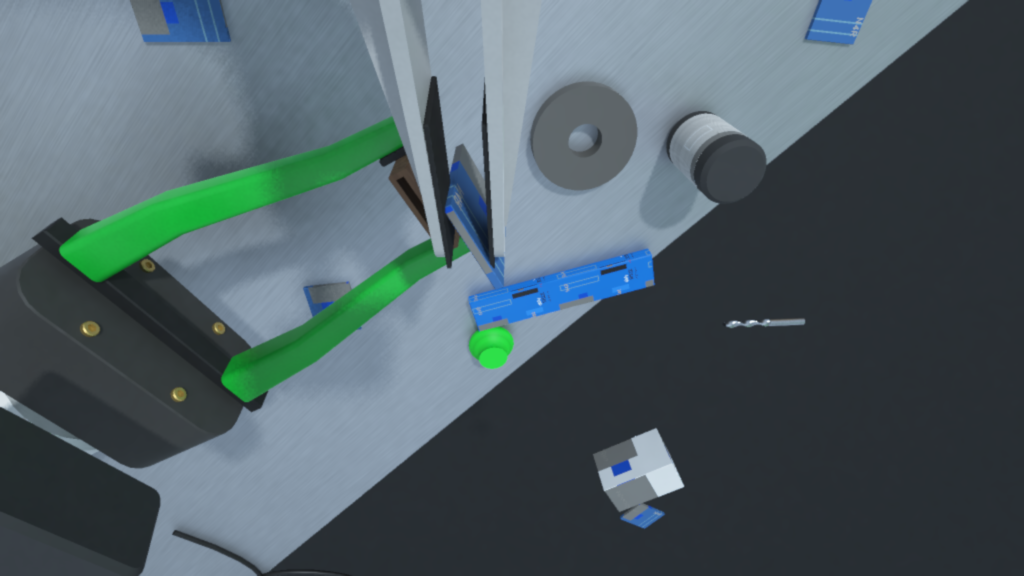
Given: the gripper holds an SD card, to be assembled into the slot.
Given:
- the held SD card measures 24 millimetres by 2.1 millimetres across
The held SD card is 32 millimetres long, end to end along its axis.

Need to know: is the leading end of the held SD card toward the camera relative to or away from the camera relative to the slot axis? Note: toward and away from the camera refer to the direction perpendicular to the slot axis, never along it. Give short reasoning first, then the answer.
Leading end at (482, 183), slot at (424, 213)
Gap along the axis ≈ 1.3 mm
Pushed straight in, it lands at (482, 181)
Its miss has a component of 44.3 px toward the camera
Scale that way ≈ 3.22 px/mm
Offset = 44.3 / 3.22 = 13.8 mm
Answer: Toward
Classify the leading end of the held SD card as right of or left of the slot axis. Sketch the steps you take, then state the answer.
Leading end at (482, 183), slot at (424, 213)
Gap along the axis ≈ 1.3 mm
Pushed straight in, it lands at (482, 181)
Its miss has a component of 50.0 px right
Scale that way ≈ 3.68 px/mm
Offset = 50.0 / 3.68 = 13.6 mm
Answer: Right
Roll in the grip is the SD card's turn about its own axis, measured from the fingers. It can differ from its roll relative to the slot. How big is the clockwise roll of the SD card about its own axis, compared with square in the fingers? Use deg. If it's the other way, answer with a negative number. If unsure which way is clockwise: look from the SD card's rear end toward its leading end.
-26
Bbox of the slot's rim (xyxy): [395, 176, 451, 247]
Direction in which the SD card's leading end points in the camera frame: [0.01, -0.61, 0.79]
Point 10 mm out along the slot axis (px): (419, 232)
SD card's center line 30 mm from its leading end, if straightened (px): (475, 245)
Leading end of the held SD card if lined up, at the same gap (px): (424, 216)
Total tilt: 0 degrees
